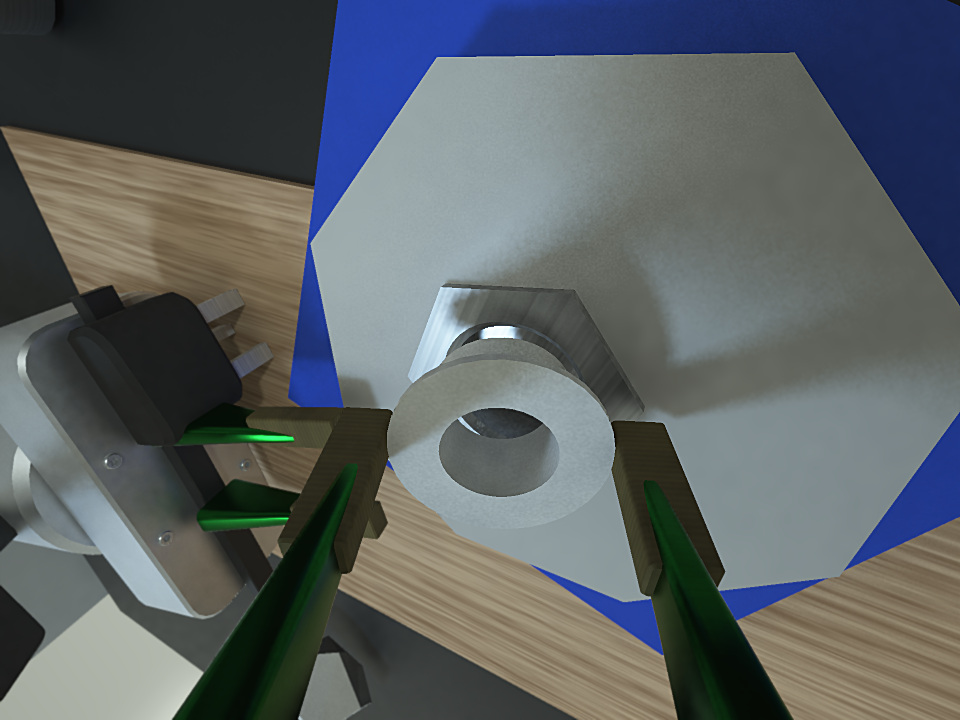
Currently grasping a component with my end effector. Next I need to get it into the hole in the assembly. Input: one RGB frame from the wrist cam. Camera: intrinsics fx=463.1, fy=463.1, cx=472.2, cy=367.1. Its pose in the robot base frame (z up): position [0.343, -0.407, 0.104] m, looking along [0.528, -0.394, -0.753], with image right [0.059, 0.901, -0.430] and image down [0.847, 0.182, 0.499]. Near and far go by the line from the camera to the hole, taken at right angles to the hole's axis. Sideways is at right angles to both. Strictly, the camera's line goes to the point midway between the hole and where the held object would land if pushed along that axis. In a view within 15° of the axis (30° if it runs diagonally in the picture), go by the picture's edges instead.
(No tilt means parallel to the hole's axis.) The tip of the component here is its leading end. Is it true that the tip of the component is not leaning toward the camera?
Yes

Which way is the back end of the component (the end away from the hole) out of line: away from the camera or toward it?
Toward it

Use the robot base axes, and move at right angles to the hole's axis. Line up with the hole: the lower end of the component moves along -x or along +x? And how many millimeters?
+x, 2.4 mm

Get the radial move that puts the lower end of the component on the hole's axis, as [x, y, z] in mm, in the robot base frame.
[2.4, -0.1, 0.0]

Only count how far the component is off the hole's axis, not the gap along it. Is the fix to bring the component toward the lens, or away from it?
Away from the lens, 2.1 mm.

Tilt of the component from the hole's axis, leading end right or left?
left

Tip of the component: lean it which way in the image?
Right

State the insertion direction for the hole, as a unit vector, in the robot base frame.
[0.00, 0.00, -1.00]

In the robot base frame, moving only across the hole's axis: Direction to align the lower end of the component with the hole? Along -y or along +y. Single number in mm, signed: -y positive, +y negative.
0.1

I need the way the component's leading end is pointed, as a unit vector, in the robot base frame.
[-0.02, -0.36, -0.93]
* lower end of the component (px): (501, 400)
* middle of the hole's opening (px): (511, 392)
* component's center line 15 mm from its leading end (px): (499, 446)
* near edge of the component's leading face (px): (534, 344)
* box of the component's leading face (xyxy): [430, 337, 573, 452]
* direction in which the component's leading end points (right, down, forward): [0.08, -0.54, 0.83]
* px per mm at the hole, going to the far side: 3.2
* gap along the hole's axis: 6.8 mm
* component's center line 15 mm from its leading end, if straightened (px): (472, 441)
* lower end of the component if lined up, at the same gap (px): (500, 408)
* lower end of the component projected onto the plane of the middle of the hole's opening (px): (512, 384)
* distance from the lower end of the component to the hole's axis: 2.4 mm
